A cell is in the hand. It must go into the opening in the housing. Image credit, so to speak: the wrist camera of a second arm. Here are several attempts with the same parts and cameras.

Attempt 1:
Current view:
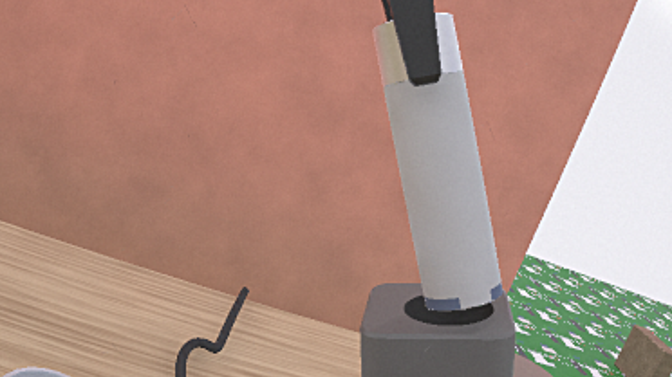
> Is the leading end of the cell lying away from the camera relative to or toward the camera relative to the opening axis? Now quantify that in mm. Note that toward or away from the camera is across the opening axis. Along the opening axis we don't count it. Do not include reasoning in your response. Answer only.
0 mm
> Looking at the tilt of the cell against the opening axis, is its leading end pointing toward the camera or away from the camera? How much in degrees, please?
toward, 6°
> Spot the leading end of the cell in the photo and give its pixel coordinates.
(464, 299)
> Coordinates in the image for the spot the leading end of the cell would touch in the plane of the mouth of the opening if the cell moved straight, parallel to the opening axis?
(464, 308)

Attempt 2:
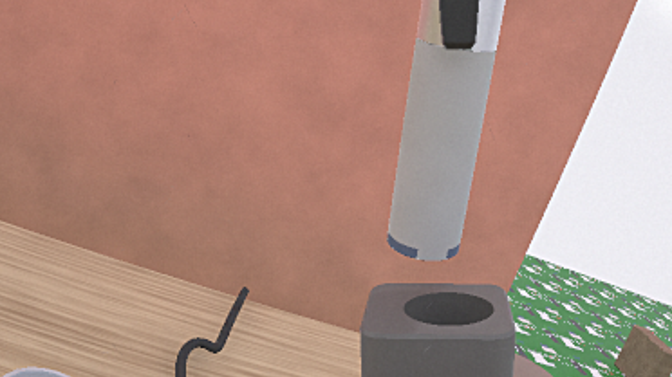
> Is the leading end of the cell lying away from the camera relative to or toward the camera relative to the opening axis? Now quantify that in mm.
away, 16 mm
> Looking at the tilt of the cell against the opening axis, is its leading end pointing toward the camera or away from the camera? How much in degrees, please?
away, 9°
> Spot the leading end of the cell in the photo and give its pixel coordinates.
(422, 244)
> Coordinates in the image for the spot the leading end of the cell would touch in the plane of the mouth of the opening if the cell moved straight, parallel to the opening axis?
(422, 284)

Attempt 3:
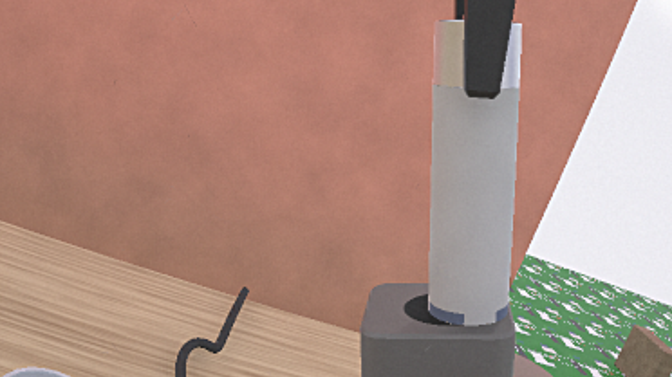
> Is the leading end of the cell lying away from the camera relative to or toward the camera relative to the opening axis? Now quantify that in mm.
toward, 2 mm
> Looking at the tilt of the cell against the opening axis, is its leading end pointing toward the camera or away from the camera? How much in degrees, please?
away, 1°
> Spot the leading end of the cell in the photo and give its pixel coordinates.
(467, 310)
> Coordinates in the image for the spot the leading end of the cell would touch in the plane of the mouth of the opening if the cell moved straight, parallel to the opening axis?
(467, 312)

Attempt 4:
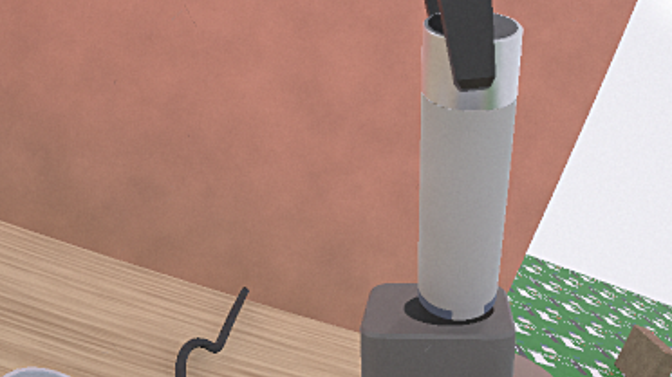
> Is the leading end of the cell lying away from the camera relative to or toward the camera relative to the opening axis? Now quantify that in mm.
0 mm
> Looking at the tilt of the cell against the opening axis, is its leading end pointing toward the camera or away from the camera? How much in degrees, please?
away, 20°
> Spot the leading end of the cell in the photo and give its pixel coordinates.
(457, 294)
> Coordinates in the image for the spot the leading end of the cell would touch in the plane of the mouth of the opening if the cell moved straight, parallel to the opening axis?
(456, 307)

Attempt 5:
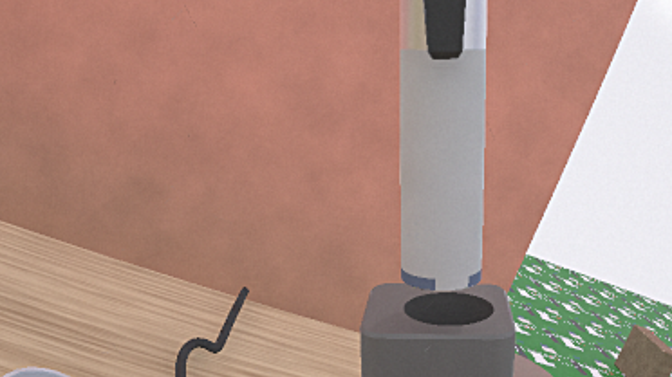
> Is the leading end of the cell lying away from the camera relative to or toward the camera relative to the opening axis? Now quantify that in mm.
toward, 1 mm
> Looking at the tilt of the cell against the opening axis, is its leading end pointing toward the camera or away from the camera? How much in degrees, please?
0°
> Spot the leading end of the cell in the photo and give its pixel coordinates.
(441, 278)
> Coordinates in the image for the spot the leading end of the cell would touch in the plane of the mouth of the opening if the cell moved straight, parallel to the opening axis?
(440, 309)

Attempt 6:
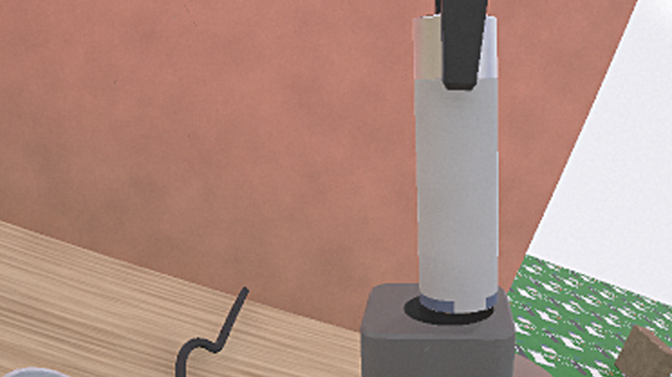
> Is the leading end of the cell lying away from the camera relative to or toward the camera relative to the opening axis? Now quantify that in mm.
away, 1 mm
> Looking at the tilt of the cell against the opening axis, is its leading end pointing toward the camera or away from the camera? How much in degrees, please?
toward, 2°
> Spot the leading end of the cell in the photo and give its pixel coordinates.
(458, 300)
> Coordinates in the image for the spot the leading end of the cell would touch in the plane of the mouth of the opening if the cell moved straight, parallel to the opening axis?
(458, 306)

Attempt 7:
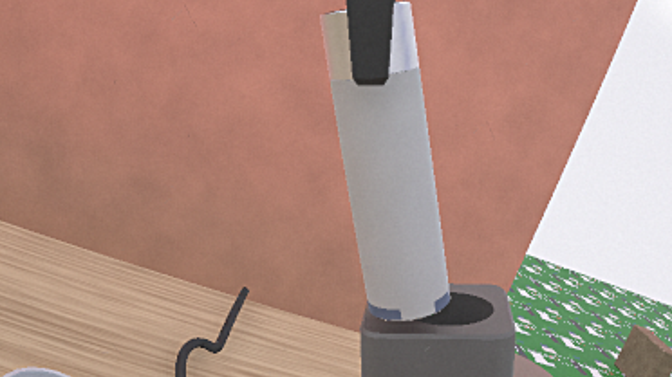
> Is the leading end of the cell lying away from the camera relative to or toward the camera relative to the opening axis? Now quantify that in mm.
toward, 7 mm
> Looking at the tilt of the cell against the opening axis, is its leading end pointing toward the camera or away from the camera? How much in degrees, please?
away, 3°
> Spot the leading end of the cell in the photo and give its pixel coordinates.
(409, 303)
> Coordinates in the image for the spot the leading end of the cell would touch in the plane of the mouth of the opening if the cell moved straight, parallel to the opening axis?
(409, 318)

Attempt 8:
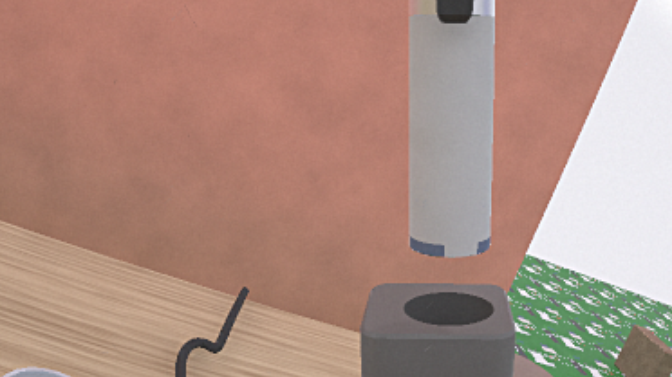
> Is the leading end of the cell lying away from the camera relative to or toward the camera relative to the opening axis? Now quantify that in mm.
0 mm
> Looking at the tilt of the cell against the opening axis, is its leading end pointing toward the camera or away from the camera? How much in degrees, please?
0°
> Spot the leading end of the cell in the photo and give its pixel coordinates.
(449, 246)
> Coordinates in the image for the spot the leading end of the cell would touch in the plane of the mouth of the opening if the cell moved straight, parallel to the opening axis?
(448, 308)
